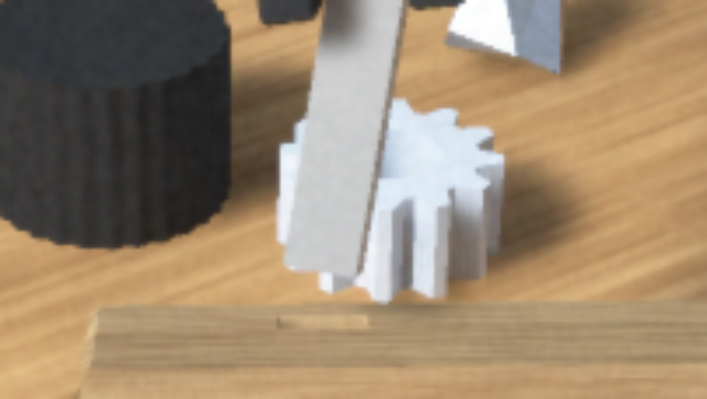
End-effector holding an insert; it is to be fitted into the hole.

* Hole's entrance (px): [322, 322]
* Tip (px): [323, 268]
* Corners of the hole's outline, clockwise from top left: [280, 317], [363, 316], [366, 328], [281, 329]
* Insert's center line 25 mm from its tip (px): [359, 51]
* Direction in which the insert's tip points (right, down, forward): [-0.16, 0.92, 0.35]
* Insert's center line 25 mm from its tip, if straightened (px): [323, 48]
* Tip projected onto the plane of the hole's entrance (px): [323, 323]
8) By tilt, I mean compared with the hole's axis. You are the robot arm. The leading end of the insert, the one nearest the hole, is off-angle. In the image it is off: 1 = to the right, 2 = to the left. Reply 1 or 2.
2
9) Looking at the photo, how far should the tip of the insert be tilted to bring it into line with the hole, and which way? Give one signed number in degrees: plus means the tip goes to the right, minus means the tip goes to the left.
9°
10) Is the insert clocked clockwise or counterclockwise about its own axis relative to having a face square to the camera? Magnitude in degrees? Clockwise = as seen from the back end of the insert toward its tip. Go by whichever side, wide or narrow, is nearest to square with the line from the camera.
Clockwise, 9°
